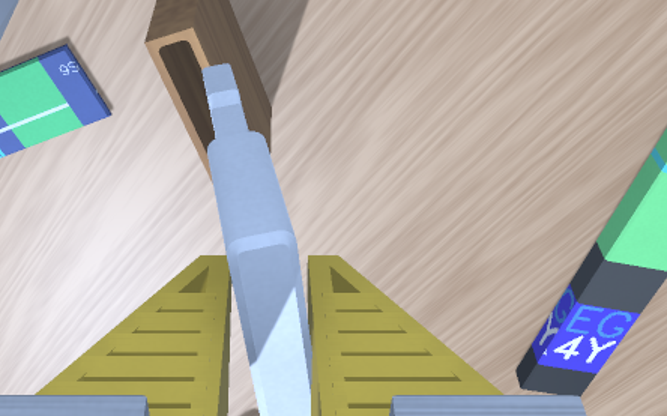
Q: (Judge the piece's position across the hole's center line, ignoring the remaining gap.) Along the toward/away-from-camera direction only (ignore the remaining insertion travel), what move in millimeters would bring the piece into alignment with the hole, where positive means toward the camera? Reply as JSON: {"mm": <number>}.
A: {"mm": -0.9}
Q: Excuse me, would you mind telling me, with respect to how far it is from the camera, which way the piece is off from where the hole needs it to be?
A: Too near the camera
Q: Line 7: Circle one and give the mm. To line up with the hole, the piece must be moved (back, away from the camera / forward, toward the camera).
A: Back, away from the camera, 0.9 mm
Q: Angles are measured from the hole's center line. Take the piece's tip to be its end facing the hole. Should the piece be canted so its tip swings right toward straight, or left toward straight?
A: Right
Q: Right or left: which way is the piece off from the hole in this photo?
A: It's off to the right.
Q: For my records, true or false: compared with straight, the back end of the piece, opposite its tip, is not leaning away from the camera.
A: True
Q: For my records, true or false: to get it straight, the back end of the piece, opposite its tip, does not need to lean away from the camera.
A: False
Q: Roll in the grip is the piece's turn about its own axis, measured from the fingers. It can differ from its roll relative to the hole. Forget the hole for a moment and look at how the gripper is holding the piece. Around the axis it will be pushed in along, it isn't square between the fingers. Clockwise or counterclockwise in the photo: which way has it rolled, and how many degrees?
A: counterclockwise, 7.4 degrees
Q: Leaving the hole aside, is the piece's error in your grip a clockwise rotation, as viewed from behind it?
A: No
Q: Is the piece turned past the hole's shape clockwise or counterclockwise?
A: clockwise
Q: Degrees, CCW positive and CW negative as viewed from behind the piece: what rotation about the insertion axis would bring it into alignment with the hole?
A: 11.8°
